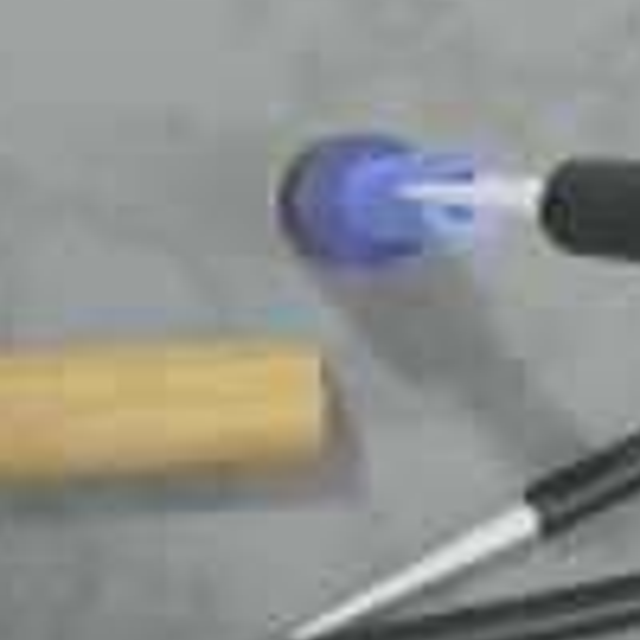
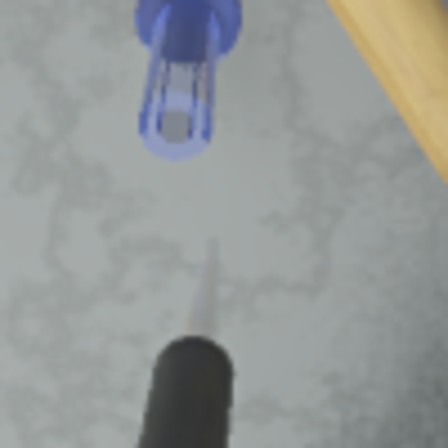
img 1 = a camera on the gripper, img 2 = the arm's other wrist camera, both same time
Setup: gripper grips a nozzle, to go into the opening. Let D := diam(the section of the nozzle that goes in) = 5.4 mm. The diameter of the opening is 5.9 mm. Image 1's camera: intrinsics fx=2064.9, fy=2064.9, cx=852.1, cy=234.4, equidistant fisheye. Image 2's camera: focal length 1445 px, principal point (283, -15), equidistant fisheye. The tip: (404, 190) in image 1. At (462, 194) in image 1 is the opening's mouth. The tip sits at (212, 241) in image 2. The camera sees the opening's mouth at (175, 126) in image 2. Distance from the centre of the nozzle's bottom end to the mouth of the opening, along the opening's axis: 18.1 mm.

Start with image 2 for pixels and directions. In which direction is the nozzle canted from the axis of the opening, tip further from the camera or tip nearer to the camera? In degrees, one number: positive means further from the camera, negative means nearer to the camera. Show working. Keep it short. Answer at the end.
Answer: If it were straight, the nozzle would be seen about 28° from end-on
It's seen about 20° from end-on
Its rear end leans 28 - 20 = 8° nearer to the camera, so its tip points further from the camera
Answer: 8
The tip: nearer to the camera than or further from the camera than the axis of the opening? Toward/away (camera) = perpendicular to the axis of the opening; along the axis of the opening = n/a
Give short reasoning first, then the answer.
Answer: Image 2: tip at (212, 241), opening at (175, 126)
Image 1: tip at (404, 190), opening at (462, 194)
Let g be the gap along the axis, d the offset away from image 2's camera, and s the offset to the right in image 2
s ≈ 7.0 mm
In image 2 it looks 16.0 mm out along the axis: 0.4 g + 0.92 d - 0.04 s = 16.0
In image 1 it looks -6.6 mm out along the axis: 0.27 g - 0.74 d - 0.61 s = -6.6
Solving: g = 18.2 mm, d = 9.8 mm
Answer: Further
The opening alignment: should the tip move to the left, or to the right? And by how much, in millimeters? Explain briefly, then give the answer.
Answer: Tip at (212, 241), opening at (175, 126)
Gap along the axis ≈ 18.1 mm
Pushed straight in, it lands at (215, 187)
Its miss has a component of 44.9 px to the right
Scale that way ≈ 6.43 px/mm
Offset = 44.9 / 6.43 = 7.0 mm
Answer: 7.0 mm left
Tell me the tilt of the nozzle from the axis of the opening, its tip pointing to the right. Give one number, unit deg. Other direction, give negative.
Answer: 2
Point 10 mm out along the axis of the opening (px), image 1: (485, 193)
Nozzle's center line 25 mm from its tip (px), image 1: (494, 198)
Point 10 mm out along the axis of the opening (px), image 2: (172, 153)
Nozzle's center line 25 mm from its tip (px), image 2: (203, 306)
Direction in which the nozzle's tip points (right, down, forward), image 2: [0.00, -0.17, 0.99]
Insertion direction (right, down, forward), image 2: [-0.02, -0.31, 0.95]
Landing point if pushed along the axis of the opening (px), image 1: (368, 193)
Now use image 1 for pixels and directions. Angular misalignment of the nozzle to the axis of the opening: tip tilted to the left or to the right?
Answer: Left
